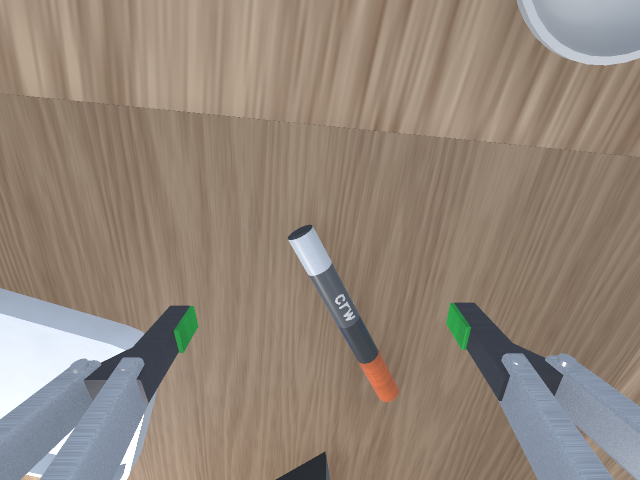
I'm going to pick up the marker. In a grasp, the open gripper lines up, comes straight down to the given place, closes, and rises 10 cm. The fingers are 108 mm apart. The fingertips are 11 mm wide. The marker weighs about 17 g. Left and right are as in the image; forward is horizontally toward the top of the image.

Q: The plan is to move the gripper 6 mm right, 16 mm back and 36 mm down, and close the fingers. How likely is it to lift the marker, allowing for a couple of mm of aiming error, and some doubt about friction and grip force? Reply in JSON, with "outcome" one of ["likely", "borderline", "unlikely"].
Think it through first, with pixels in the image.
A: Open fingertips: (235, 298) and (427, 296)
Their height above the table: 23 mm
Way in: clear.
Between the pads: nothing. They close 7 mm short of it.
Answer: {"outcome": "unlikely"}

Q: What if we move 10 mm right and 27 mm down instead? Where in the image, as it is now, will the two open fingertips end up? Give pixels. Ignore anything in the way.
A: (235, 283) and (446, 280)

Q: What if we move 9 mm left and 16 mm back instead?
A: (182, 345) and (421, 342)

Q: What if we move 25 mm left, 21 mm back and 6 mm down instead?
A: (156, 343) and (383, 341)

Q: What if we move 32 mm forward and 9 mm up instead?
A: (172, 259) and (472, 255)

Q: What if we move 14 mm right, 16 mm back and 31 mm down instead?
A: (249, 305) and (446, 302)

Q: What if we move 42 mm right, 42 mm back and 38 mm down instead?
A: (301, 332) and (480, 331)

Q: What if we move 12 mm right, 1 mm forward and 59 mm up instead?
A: (155, 461) and (591, 457)
